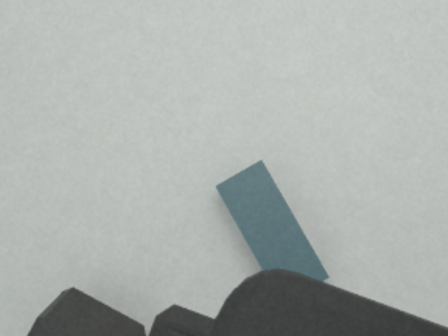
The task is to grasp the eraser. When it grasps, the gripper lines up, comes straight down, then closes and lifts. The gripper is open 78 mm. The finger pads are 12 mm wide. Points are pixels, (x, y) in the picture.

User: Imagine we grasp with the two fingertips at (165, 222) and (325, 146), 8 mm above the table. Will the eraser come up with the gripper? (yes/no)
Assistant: yes
